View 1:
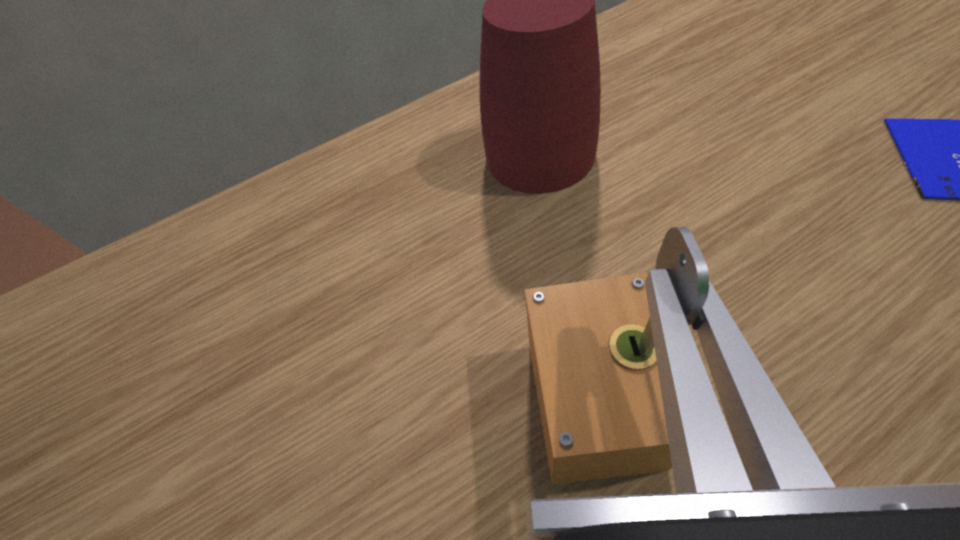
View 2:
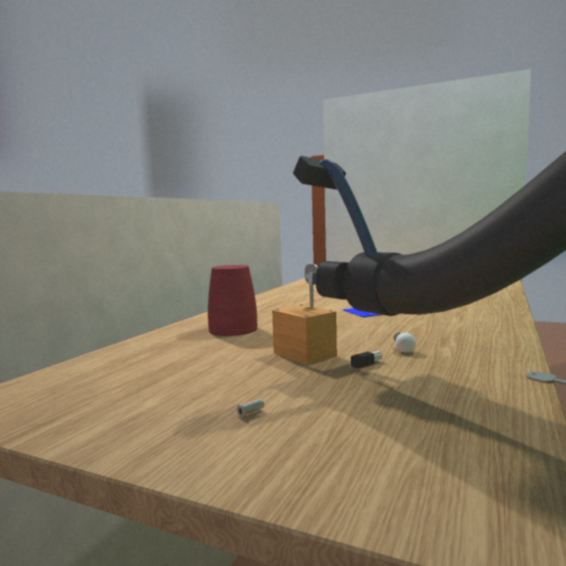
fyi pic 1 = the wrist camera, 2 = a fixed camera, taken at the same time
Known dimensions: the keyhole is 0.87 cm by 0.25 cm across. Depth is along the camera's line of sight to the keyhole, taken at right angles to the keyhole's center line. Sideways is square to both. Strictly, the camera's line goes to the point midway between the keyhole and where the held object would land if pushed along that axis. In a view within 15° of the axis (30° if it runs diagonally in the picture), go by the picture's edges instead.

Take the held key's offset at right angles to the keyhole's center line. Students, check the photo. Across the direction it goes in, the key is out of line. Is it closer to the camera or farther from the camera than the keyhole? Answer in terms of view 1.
Closer
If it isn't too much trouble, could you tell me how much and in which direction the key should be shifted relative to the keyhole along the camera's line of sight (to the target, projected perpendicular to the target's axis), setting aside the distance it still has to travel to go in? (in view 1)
1.0 mm away from the camera
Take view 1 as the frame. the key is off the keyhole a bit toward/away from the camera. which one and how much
toward, 1.0 mm
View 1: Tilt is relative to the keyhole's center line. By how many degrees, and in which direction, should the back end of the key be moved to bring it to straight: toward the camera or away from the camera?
6°, toward the camera
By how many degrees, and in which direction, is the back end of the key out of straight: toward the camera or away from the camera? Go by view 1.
6°, away from the camera
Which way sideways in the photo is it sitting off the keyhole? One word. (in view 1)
right
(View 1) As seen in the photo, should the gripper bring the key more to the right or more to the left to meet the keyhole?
It should bring it more to the left.
